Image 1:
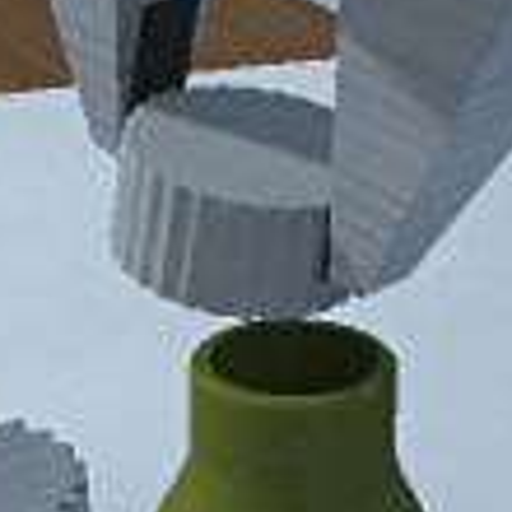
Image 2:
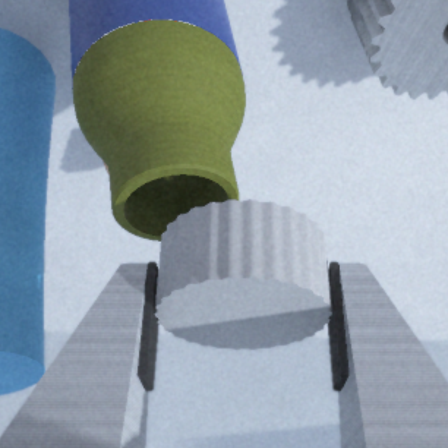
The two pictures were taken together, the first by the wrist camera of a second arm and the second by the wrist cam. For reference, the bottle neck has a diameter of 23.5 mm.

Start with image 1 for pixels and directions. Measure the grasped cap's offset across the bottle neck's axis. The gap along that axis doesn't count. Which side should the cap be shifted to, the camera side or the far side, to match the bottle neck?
The camera side, 8.8 mm.
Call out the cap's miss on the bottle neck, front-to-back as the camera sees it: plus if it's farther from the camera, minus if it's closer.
+8.8 mm
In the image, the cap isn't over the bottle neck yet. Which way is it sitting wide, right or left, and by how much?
Left, 6.5 mm
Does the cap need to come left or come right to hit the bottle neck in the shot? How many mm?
Right, 6.5 mm
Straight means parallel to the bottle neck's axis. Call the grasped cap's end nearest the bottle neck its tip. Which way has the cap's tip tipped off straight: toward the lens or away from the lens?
Away from the lens, by 7°.
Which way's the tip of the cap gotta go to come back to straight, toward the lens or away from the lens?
Toward
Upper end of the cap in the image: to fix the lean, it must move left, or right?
left
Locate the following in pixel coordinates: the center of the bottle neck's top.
(294, 359)
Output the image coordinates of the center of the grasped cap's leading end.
(238, 252)
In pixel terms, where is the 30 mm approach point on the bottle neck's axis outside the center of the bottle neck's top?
(300, 103)
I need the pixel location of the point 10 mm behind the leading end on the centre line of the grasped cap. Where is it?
(250, 174)
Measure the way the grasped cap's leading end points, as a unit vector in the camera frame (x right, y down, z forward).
[-0.22, 0.79, 0.57]
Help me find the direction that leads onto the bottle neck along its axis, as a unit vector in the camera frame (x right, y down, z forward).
[-0.08, 0.86, 0.50]
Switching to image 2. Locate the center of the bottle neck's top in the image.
(177, 208)
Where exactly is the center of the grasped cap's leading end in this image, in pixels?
(243, 247)
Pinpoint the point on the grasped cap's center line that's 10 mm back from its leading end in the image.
(243, 297)
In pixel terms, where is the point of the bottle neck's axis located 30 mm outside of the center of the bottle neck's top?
(199, 362)
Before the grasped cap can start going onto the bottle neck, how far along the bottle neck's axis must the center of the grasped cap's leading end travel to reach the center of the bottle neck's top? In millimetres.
9.2 mm
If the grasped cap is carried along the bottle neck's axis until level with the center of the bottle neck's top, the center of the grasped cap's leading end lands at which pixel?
(234, 206)
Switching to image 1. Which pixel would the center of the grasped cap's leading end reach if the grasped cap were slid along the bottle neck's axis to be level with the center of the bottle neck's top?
(237, 326)
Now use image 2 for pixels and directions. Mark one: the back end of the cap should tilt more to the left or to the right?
right
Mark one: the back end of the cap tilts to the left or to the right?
left
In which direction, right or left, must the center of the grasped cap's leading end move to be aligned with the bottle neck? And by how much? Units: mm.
Left, 10.6 mm
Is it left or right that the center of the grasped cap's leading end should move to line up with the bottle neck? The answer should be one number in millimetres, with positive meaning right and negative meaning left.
-10.6
